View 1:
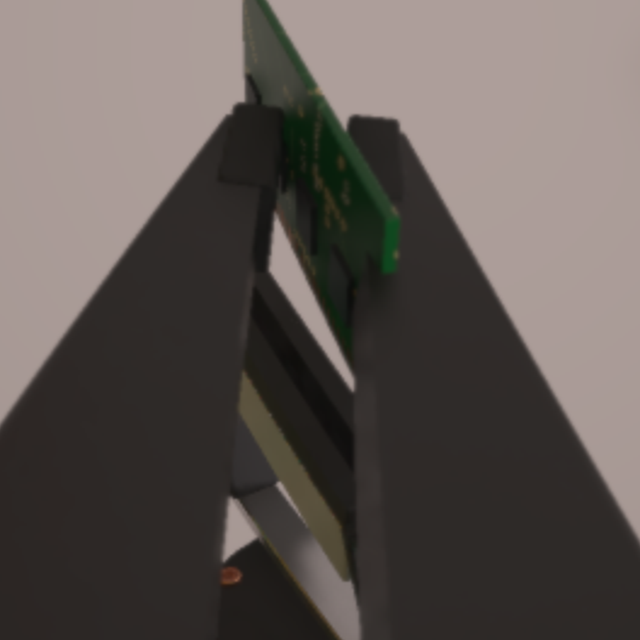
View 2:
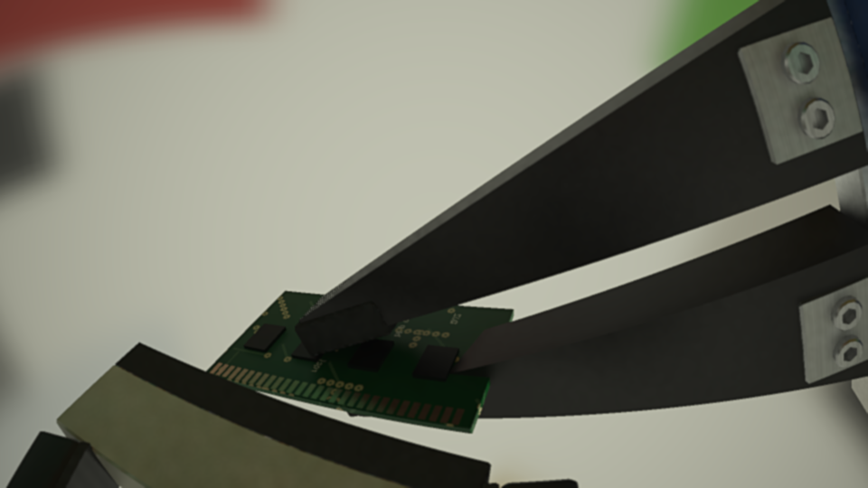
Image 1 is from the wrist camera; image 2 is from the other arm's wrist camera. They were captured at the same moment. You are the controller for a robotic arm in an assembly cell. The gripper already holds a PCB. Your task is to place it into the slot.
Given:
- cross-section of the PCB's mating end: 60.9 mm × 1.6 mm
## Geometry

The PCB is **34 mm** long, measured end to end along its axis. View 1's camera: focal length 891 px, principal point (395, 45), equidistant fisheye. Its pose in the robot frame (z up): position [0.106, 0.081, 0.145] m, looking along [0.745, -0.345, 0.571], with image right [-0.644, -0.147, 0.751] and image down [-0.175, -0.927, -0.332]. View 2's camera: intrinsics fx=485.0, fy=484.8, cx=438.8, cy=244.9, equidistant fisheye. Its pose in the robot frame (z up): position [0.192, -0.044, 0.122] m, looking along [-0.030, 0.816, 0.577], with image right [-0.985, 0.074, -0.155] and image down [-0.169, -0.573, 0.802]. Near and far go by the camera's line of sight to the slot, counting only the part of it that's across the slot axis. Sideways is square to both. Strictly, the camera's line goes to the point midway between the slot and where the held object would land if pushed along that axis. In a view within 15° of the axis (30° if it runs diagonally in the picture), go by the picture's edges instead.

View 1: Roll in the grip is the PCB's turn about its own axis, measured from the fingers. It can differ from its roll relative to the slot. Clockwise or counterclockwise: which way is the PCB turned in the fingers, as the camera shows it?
counterclockwise
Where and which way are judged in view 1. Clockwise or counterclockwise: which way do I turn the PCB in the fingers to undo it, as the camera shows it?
clockwise
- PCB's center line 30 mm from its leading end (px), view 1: (303, 98)
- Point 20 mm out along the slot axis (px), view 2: (337, 346)
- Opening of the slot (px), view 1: (268, 324)
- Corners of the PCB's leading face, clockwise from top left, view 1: (248, 152), (257, 151), (380, 409), (369, 412)
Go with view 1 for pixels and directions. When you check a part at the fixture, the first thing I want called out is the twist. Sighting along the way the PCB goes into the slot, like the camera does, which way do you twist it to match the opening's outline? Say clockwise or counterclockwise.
counterclockwise
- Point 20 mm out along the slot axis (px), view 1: (263, 230)
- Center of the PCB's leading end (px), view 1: (303, 263)
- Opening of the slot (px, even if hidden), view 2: (282, 419)
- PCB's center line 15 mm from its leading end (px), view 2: (350, 353)
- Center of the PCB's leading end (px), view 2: (315, 403)
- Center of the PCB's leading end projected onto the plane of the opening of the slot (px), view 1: (304, 308)
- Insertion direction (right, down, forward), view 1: [-0.06, 0.86, 0.50]
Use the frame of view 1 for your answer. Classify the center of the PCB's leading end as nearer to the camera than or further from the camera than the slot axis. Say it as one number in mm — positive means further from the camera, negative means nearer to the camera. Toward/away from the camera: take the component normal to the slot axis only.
3.3
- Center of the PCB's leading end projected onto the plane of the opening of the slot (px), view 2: (288, 442)
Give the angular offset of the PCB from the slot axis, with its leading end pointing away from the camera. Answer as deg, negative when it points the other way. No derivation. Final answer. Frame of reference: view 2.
0.0
